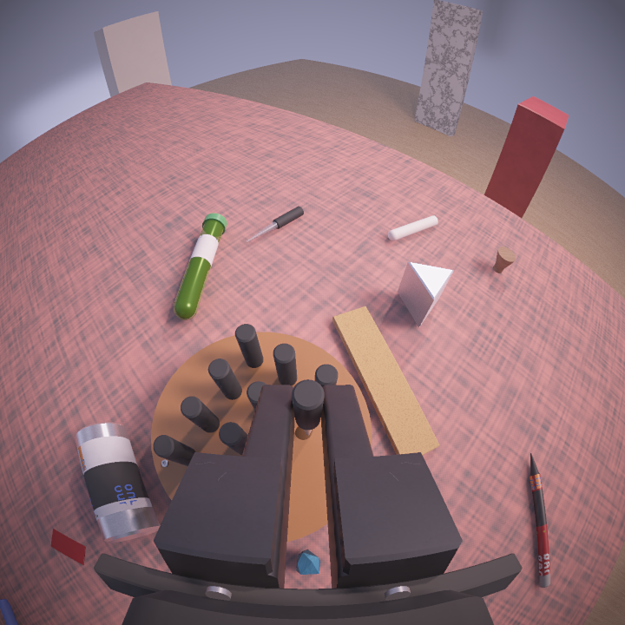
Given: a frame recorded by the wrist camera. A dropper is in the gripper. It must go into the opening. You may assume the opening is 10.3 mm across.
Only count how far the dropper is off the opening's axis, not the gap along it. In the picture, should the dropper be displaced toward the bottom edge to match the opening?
No
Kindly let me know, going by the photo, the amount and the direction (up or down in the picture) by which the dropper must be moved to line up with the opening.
Up, 1.7 mm
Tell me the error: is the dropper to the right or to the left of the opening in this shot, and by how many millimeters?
To the right, 2.7 millimeters
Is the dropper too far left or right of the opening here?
right
